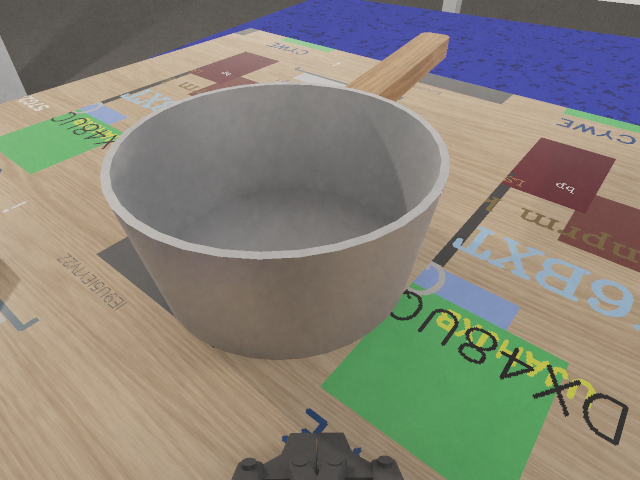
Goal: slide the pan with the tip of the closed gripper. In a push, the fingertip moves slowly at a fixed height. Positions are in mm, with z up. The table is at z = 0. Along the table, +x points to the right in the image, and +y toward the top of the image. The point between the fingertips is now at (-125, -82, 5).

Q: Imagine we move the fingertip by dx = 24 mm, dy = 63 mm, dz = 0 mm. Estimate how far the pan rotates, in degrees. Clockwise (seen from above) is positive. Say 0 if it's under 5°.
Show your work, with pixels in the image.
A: The push goes from (316, 447) to (369, 309).
In the image, it goes mostly up.
The center of mass is at (293, 210). Projected to the push's height, it's at (294, 241).
The push's line passes right of the center of mass.
Pushing up, right of the center of mass, turns it counterclockwise.
Answer: -11
